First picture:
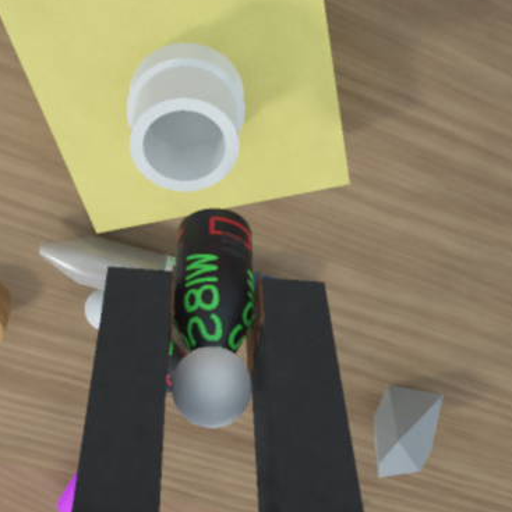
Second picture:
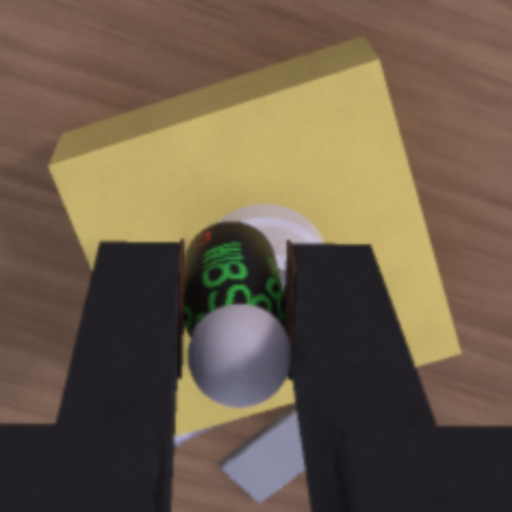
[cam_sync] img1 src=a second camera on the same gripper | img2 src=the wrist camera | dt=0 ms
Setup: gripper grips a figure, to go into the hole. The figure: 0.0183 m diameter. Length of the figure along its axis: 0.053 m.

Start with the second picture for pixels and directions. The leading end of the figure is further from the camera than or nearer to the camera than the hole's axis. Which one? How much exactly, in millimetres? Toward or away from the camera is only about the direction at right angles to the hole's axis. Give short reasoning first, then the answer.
The second picture: leading end at (230, 264), hole at (269, 310)
The first picture: leading end at (214, 234), hole at (184, 146)
Let g be the gap along the axis, d the offset away from the second picture's camera, and s the offset to the right in the second picture
s ≈ -7.1 mm
In the second picture it looks -9.9 mm out along the axis: 0.45 g + 0.89 d + 0.03 s = -9.9
In the first picture it looks 20.7 mm out along the axis: 0.54 g - 0.84 d + 0.05 s = 20.7
Solving: g = 12.3 mm, d = -17.1 mm
Final answer: Nearer, 17.1 mm
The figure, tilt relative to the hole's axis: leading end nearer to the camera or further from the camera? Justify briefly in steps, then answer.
Leading end at (230, 264)
50 mm back along its center line: (240, 370)
If it were straight, that would be at (236, 396)
The difference has a component of 25.2 px nearer to the camera
At about 5.64 px/mm, that's 25.2 / 5.64 = 4.5 mm
Its rear end leans asin(4.5 / 50) = 5° that way, so its leading end points further from the camera
Final answer: Further
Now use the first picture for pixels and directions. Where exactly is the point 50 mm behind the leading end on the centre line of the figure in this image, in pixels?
(211, 410)
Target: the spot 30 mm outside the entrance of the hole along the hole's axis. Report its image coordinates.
(181, 224)
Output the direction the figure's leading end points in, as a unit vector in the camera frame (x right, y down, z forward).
[0.03, -0.73, 0.68]
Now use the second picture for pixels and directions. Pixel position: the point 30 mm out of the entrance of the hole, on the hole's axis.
(277, 381)
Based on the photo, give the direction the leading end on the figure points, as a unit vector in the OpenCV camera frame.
[-0.04, -0.29, 0.96]
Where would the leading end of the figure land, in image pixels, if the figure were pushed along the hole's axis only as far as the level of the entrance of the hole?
(229, 240)
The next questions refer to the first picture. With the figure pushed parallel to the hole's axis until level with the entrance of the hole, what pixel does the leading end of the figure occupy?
(214, 203)
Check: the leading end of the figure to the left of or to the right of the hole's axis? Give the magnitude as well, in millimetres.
Right, 7.6 mm
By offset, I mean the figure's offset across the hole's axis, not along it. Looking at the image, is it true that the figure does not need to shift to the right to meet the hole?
Yes
